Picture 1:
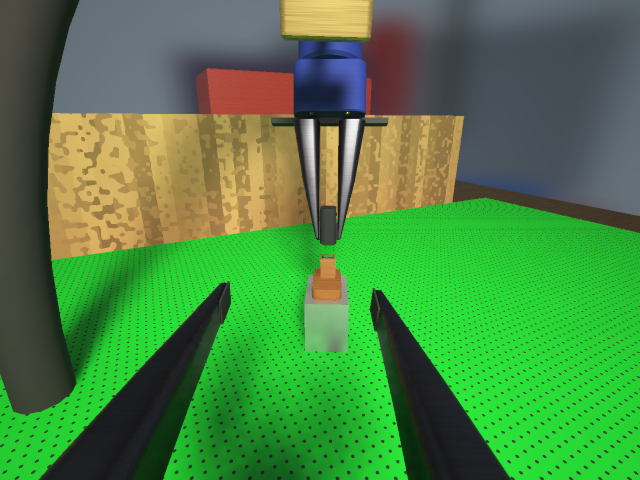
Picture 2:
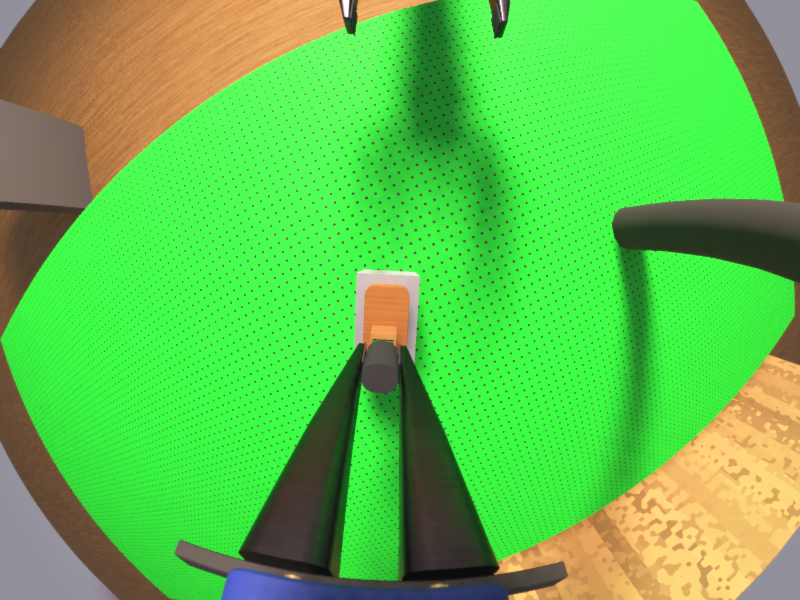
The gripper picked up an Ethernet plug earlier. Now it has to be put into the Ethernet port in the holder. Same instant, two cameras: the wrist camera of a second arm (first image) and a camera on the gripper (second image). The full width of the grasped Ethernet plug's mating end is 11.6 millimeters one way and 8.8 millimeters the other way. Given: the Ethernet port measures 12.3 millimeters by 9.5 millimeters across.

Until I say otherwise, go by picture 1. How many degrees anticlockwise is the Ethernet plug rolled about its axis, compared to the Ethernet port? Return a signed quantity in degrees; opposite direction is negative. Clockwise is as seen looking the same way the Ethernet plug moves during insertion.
0
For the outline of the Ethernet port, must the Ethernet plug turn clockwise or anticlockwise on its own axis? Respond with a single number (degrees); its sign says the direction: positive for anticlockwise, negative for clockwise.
0
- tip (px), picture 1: (328, 256)
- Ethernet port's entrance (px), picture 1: (328, 256)
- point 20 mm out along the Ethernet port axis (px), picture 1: (328, 238)
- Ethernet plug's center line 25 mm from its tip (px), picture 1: (328, 233)
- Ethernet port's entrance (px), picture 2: (382, 345)
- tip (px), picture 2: (383, 345)
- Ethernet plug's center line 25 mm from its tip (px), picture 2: (381, 358)
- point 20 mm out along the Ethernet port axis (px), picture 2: (381, 355)
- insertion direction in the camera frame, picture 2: [-0.02, -0.14, 0.99]
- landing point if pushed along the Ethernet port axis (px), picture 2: (383, 345)
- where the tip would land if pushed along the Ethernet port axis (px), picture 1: (328, 256)
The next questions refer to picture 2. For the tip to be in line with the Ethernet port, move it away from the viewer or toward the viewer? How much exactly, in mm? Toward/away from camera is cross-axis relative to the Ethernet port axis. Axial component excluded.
0.1 mm toward
